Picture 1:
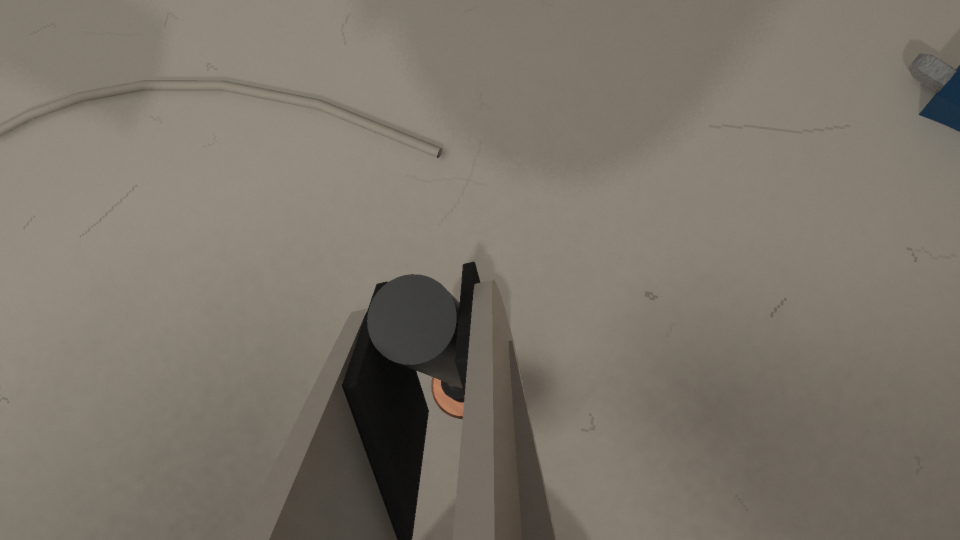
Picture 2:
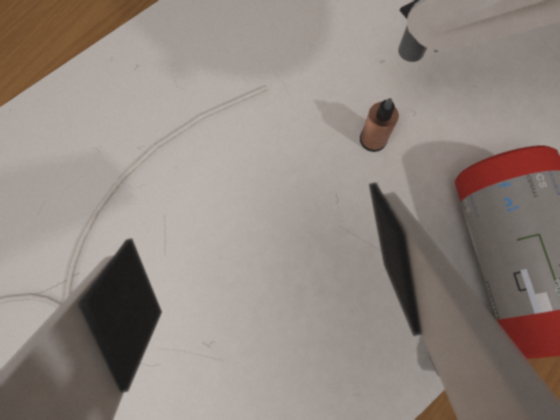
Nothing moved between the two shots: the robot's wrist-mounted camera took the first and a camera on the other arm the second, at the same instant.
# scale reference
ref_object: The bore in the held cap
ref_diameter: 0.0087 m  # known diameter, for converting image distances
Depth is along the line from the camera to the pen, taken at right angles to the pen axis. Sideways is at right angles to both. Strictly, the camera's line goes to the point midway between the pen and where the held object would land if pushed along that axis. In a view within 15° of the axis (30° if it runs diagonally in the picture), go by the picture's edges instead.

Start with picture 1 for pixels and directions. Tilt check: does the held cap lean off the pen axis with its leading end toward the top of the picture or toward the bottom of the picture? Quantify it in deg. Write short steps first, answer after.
Leading end at (467, 356)
30 mm back along its center line: (433, 333)
If it were straight, that would be at (433, 333)
The difference has a component of 0.0 px toward the bottom of the picture
At about 6.96 px/mm, that's 0.0 / 6.96 = 0.0 mm
Its rear end leans asin(0.0 / 30) = 0° that way
So: 0°
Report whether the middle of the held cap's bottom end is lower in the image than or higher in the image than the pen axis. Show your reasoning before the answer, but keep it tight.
Leading end at (467, 356), pen at (452, 380)
Gap along the axis ≈ 28.5 mm
Pushed straight on, it lands at (489, 370)
Its miss has a component of 9.2 px toward the top of the picture
Scale that way ≈ 4.66 px/mm
Offset = 9.2 / 4.66 = 2.0 mm
So: Higher
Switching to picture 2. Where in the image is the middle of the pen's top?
(389, 100)
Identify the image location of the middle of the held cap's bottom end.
(411, 50)
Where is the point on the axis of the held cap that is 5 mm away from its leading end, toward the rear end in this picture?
(414, 43)
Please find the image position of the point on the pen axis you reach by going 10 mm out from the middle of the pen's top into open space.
(394, 89)
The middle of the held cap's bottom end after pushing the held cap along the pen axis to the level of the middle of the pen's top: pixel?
(396, 86)
